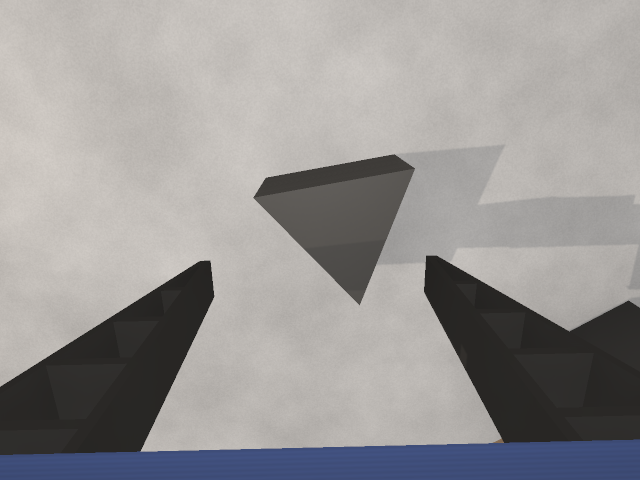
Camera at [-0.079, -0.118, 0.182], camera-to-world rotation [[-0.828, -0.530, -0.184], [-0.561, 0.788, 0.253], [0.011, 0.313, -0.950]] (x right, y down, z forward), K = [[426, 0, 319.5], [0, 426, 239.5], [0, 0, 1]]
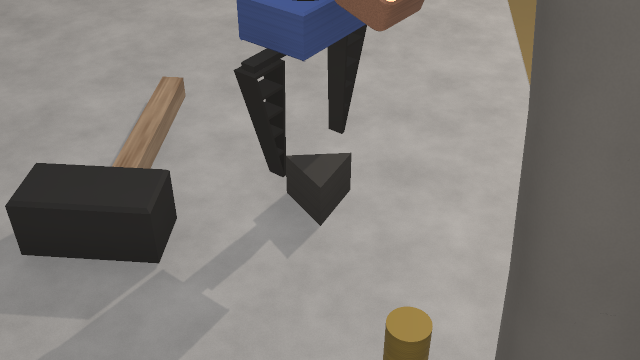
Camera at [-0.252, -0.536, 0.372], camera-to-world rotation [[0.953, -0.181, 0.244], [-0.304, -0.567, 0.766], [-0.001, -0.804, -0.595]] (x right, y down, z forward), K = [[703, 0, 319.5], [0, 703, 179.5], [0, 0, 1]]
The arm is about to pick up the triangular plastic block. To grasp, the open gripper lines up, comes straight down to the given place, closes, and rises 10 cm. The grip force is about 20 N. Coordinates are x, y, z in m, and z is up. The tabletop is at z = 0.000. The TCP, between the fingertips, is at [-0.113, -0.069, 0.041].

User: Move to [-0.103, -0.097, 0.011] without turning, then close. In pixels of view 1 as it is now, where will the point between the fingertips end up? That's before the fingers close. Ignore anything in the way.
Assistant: [336, 180]

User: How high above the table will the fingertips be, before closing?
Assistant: 0.011 m

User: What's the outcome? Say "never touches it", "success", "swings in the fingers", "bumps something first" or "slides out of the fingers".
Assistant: success

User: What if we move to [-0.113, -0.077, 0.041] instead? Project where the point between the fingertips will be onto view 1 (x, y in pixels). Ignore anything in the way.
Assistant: [331, 259]

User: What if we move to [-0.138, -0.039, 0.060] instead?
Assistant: [330, 404]

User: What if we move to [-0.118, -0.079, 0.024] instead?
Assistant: [342, 247]
